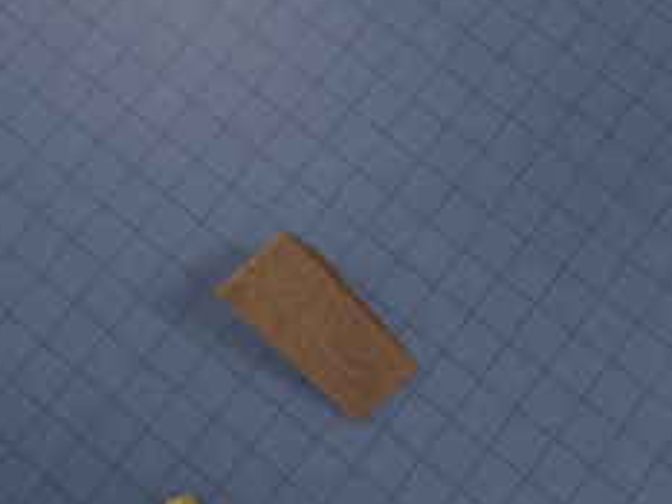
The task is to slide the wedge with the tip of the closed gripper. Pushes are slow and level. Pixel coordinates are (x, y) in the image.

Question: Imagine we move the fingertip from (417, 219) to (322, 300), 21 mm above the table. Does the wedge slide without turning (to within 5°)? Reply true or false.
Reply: true
